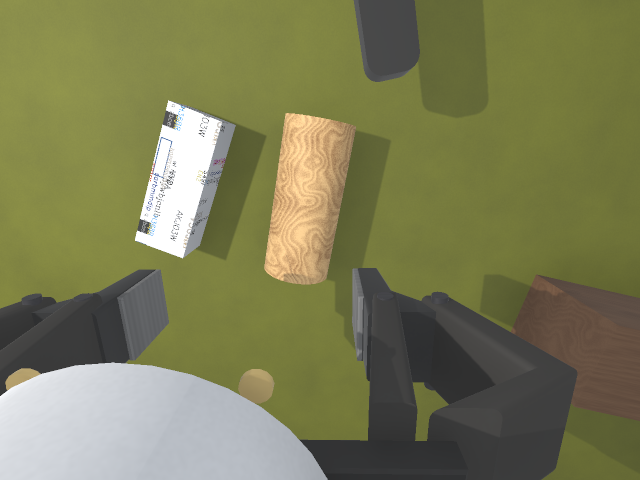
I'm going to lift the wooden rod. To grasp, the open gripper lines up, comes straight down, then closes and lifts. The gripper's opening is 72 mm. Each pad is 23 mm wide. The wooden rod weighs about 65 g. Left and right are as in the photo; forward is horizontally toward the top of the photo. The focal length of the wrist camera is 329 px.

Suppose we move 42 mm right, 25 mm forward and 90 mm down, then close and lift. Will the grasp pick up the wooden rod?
No.

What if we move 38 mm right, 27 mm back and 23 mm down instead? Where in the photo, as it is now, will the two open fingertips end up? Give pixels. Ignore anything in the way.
[276, 328] and [429, 327]

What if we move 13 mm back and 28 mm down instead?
[196, 296] and [347, 295]
